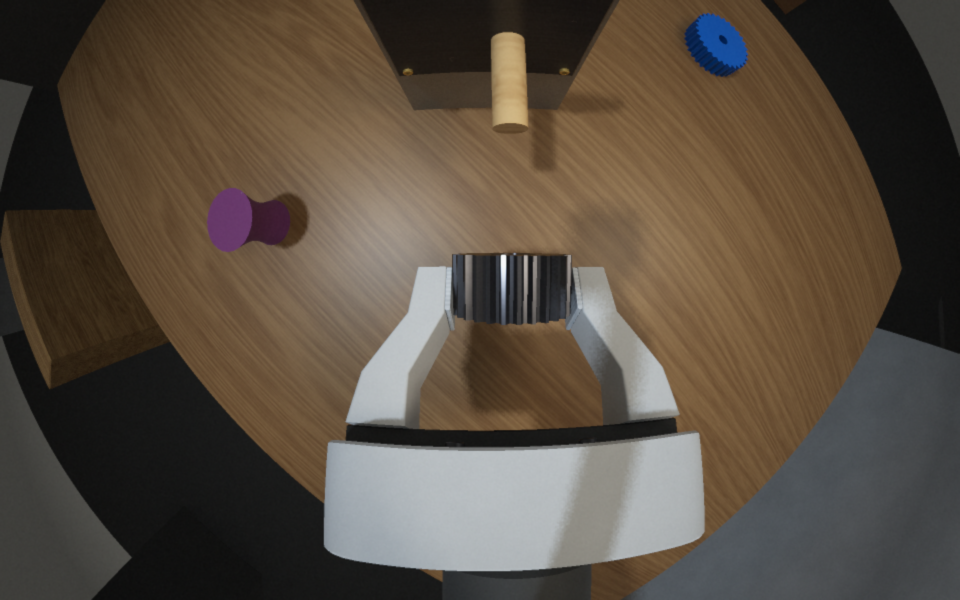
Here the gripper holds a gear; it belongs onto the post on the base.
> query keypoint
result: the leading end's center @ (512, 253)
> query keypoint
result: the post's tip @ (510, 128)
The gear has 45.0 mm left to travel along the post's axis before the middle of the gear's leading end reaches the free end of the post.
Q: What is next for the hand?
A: It's lined up and straight, so guide it straight on.
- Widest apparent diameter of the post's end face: 36 px
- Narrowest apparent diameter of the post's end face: 11 px
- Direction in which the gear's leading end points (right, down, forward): [-0.01, -0.99, -0.15]
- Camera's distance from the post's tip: 13.0 cm
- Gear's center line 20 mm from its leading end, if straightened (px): (511, 311)
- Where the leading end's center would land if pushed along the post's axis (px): (510, 127)
